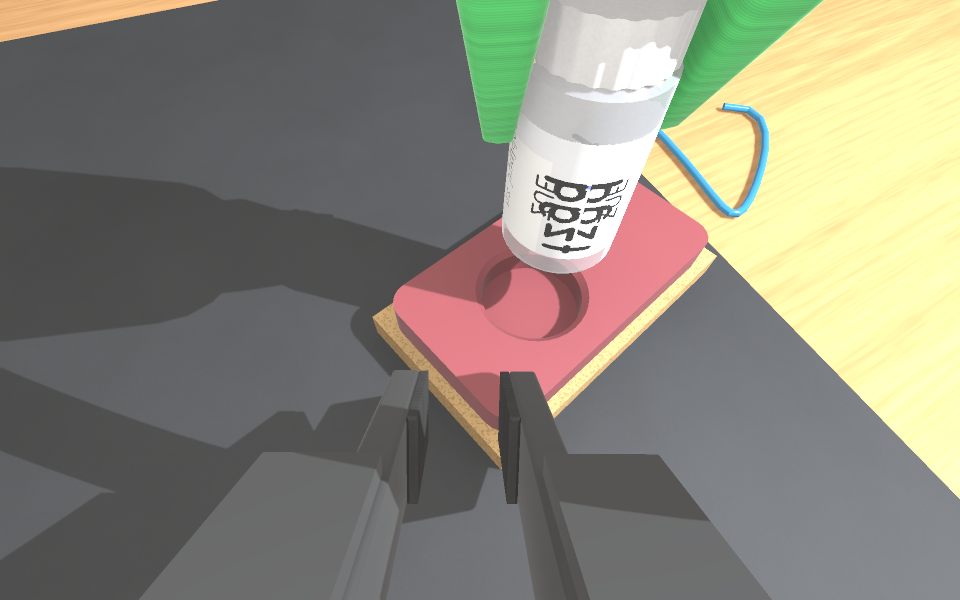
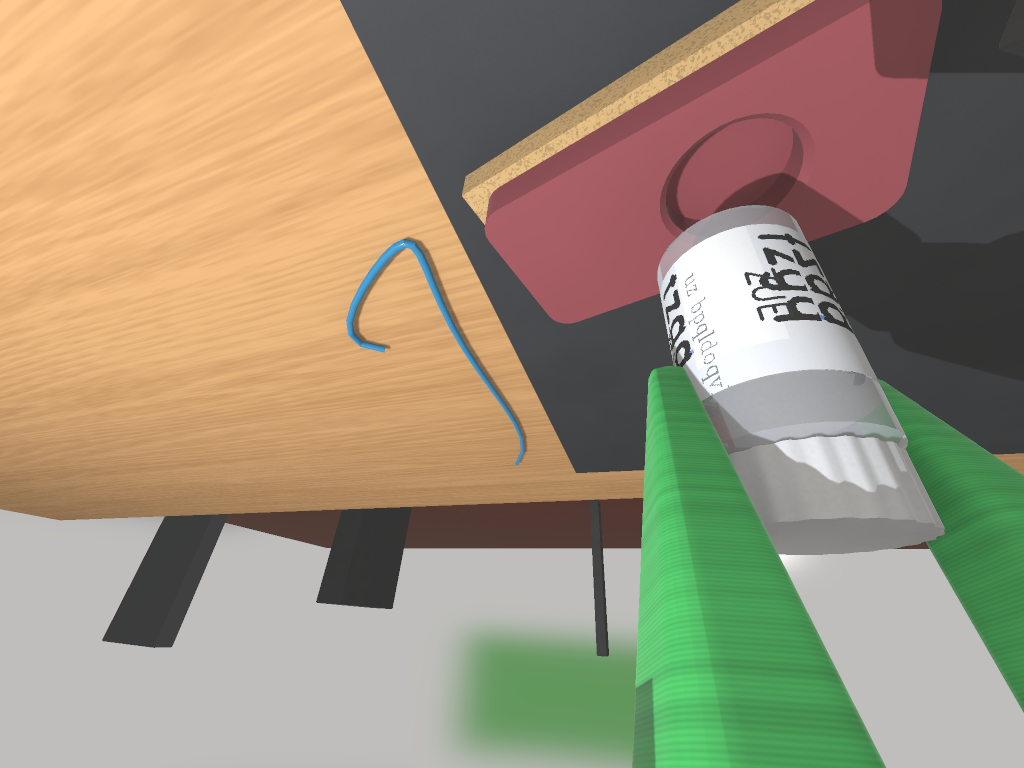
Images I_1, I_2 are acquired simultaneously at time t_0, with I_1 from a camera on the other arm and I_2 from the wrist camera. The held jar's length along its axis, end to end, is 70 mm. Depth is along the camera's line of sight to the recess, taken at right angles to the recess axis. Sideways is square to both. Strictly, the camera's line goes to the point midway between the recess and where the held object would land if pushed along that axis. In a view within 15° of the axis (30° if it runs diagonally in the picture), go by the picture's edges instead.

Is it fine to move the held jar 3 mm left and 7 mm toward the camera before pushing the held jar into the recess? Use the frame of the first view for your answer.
Yes. It's already straight, so go ahead.
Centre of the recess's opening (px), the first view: (532, 290)
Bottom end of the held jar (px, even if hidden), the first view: (555, 233)
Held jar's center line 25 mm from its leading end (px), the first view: (571, 169)
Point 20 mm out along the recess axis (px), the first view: (540, 254)
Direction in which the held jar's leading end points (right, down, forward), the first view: [-0.03, 0.54, 0.84]
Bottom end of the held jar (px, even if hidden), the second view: (723, 258)
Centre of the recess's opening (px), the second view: (732, 189)
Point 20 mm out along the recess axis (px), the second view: (750, 235)
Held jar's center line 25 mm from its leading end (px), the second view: (747, 333)
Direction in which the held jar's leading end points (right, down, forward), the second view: [0.06, -0.85, 0.52]
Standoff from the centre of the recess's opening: 23 mm
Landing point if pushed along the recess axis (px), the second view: (705, 203)
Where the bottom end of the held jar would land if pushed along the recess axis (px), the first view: (544, 277)
